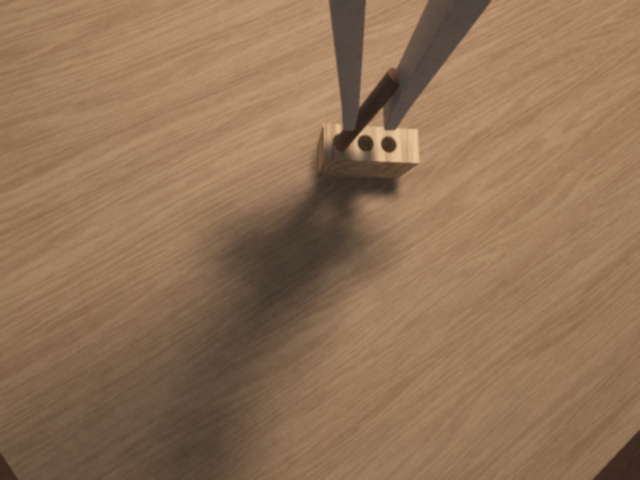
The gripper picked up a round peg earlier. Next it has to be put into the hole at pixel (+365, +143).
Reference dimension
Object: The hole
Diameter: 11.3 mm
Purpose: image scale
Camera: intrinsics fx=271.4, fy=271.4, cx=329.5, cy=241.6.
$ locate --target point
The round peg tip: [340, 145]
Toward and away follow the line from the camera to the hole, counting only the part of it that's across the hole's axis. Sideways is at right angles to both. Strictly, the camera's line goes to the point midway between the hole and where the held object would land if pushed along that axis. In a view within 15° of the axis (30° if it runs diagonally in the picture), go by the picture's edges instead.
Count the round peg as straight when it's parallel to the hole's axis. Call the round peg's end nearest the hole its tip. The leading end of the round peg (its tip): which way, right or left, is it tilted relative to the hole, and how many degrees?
Left, 8°
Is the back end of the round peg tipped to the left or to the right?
right
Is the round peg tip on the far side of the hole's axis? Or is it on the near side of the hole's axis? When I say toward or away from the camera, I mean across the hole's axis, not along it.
Near side
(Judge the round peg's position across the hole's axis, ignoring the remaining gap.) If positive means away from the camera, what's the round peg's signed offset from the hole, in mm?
-13 mm
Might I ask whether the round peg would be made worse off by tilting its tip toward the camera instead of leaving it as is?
Yes
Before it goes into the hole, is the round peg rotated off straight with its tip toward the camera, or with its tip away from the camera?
It's rotated with its tip toward the camera.
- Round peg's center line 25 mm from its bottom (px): [361, 119]
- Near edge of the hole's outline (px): [361, 149]
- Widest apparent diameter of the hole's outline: 17 px
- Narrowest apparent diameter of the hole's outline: 15 px
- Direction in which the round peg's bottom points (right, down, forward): [-0.45, 0.29, 0.85]
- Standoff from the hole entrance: 3 mm
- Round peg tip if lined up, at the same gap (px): [367, 140]
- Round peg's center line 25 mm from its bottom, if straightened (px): [349, 125]
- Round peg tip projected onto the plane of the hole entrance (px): [338, 147]
